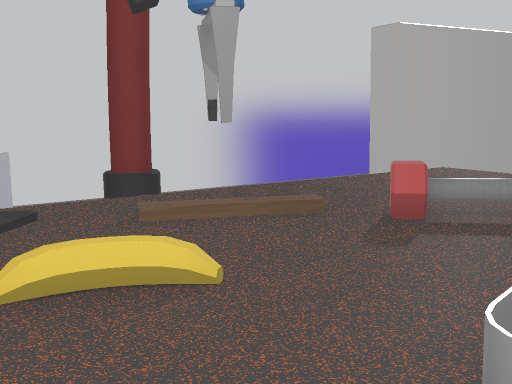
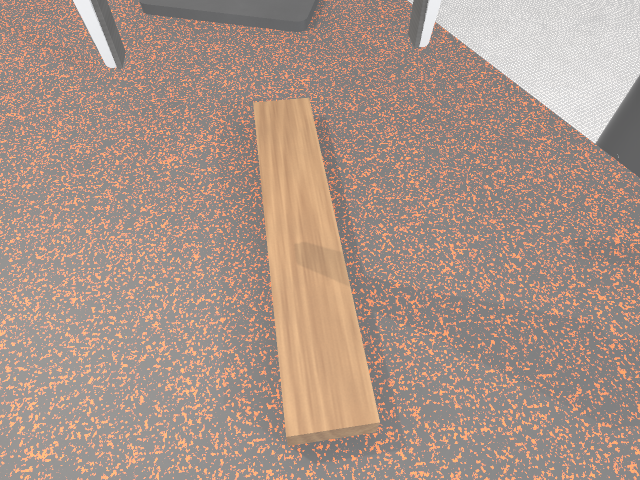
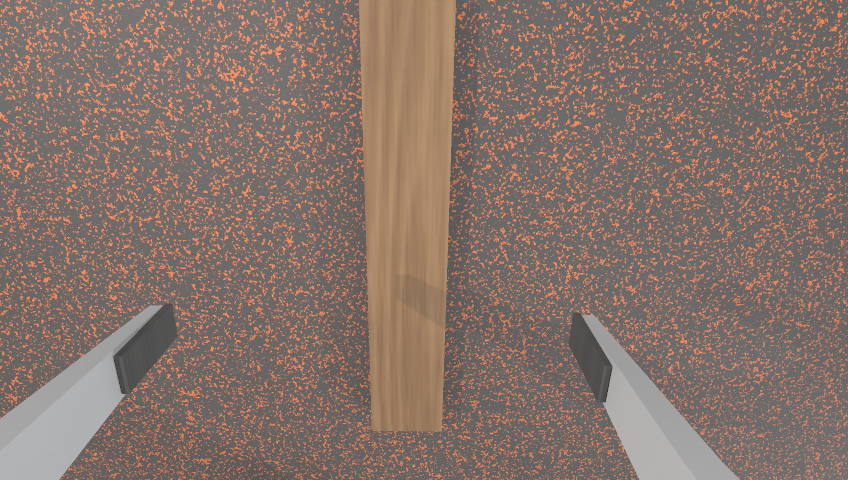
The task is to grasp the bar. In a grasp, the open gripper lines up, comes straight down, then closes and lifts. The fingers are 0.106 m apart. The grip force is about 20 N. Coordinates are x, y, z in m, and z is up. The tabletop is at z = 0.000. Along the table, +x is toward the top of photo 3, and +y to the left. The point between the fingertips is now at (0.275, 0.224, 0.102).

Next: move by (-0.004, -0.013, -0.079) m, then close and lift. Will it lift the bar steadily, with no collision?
No.
